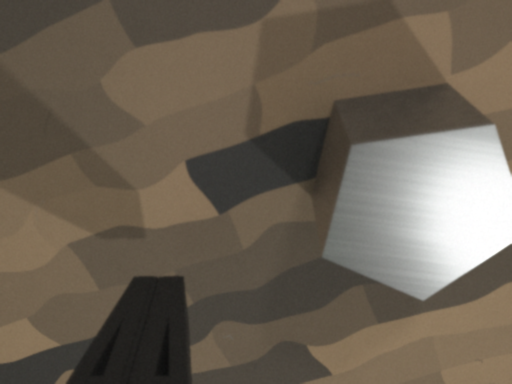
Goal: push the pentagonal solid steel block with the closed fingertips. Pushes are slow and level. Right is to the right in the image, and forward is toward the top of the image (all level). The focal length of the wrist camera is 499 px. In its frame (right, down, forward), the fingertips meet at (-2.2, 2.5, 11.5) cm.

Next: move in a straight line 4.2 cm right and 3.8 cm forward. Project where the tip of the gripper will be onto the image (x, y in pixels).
(364, 145)

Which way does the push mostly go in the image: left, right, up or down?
right

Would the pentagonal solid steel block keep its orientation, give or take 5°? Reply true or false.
false

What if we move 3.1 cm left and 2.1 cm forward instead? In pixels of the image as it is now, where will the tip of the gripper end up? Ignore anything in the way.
(6, 218)

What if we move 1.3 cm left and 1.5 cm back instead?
(115, 346)

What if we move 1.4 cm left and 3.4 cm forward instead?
(75, 166)
